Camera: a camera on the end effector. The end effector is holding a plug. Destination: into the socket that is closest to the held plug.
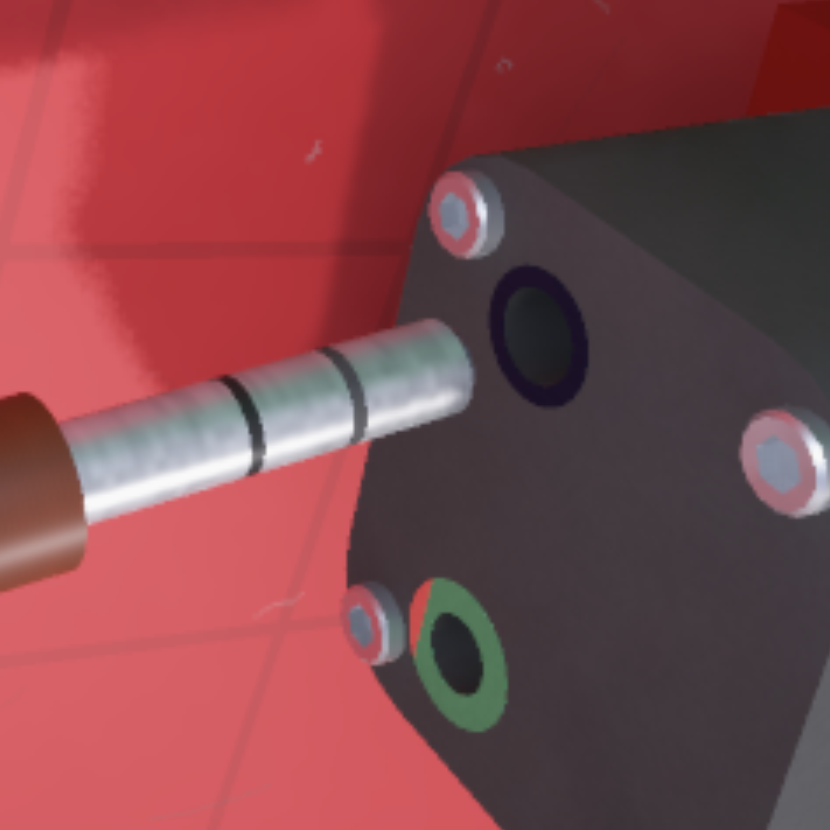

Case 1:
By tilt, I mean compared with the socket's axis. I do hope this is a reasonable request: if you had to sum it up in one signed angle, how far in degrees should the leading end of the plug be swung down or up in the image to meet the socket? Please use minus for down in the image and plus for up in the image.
-4.5°
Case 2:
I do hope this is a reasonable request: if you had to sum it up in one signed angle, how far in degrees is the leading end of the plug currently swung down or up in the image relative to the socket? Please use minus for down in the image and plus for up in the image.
+4.5°
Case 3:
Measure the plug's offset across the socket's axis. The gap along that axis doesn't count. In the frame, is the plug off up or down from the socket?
down
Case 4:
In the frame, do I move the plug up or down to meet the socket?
up
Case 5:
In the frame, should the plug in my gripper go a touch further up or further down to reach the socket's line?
up
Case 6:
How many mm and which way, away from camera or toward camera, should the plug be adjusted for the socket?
0.8 mm away from the camera.
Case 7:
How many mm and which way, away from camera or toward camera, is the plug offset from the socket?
0.8 mm toward the camera.
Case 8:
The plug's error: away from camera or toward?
Toward the camera.
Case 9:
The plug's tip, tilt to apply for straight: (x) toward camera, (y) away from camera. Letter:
y
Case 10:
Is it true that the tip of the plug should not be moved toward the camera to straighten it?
Yes
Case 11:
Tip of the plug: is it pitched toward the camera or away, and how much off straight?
Toward, 3.3°
